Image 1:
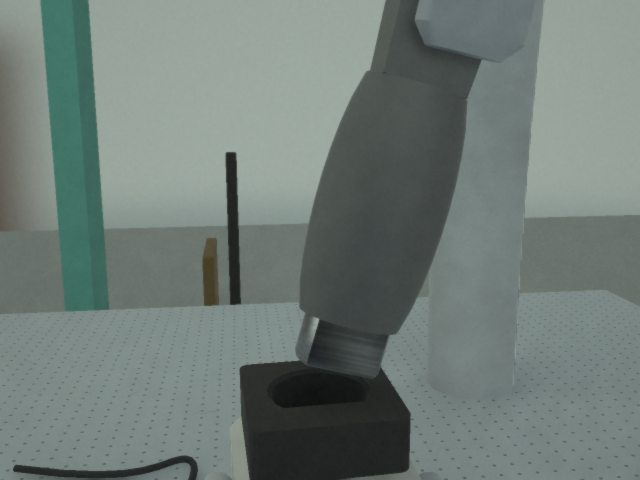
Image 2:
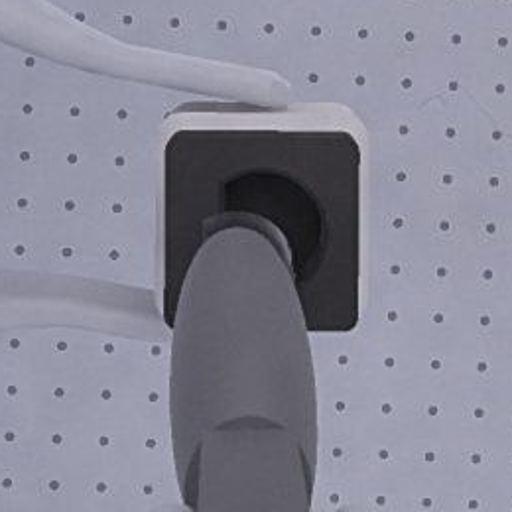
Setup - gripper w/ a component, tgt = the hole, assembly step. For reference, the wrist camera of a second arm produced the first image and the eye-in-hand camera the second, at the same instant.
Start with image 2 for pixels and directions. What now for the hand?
Tilt the component's tail end 2.8° to the left and 16.8° toward the top of the picture, pivoting on its tip. Shift the component 2 mm to the right and 2 mm toward the top of the picture. Then guide it straight in.
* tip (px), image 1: [335, 364]
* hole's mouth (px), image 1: [318, 389]
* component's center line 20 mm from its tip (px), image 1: [385, 194]
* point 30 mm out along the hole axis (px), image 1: [317, 132]
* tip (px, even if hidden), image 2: [235, 259]
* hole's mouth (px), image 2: [261, 234]
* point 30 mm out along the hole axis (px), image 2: [260, 310]
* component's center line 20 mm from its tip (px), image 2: [242, 387]
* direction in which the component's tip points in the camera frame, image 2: [-0.05, -0.32, 0.95]
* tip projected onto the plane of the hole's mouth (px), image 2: [236, 251]
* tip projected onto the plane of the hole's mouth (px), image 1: [335, 396]
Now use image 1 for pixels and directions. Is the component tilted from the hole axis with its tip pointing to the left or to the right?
left
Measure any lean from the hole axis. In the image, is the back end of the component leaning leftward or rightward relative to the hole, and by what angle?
Rightward, 16.0°
